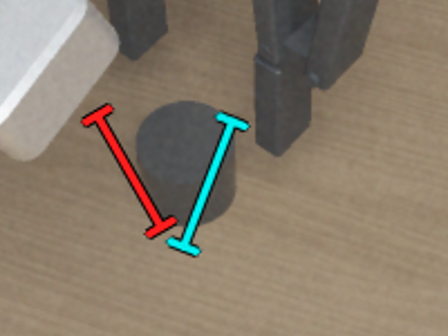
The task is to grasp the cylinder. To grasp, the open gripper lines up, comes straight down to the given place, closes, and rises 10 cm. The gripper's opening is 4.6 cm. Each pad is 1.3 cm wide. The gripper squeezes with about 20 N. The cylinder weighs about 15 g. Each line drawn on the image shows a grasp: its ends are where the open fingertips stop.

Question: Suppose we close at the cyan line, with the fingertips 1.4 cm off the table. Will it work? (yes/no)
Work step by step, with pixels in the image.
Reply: Open fingertips: [183, 246] and [232, 121]
Way in: clear.
The fingers overlap it by 1.1 cm from their tips.
Width at the pads: 2.8 cm
Once gripped, the pads press on it about 10° from head-on.
Weight: about 15 g
Center of mass: [187, 164], 0.9 cm horizontally from the middle of where it's gripped
The pads can hold that.
Answer: yes
